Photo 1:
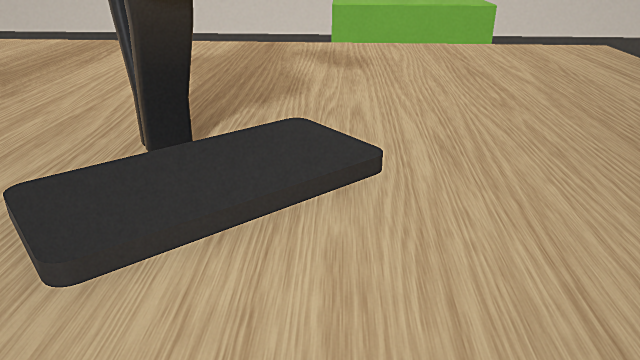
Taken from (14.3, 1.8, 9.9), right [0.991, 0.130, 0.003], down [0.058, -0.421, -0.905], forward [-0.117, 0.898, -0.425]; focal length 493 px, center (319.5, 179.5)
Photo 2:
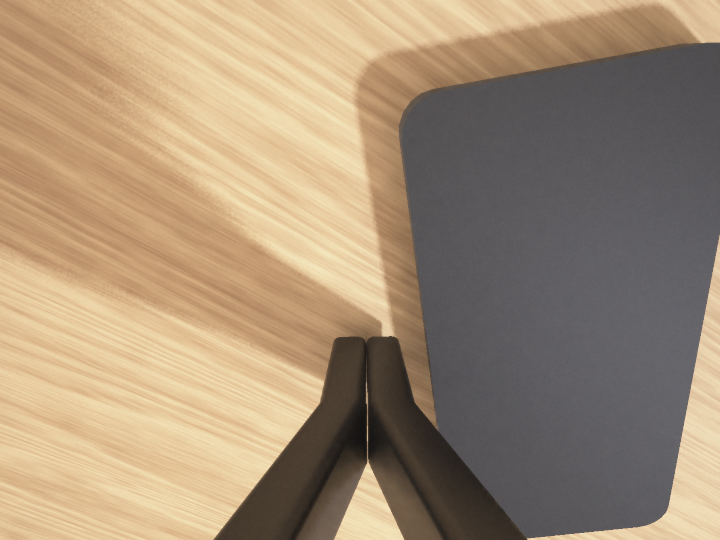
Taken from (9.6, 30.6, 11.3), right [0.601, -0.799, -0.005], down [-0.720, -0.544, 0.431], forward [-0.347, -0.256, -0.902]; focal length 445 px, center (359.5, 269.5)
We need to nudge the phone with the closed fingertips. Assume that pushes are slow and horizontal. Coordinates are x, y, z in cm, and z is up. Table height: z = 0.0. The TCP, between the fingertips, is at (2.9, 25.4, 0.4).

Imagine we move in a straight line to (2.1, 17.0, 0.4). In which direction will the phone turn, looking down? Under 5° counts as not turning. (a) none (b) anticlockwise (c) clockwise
b

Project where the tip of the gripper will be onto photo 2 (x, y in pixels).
(540, 497)

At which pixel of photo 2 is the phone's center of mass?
(556, 352)
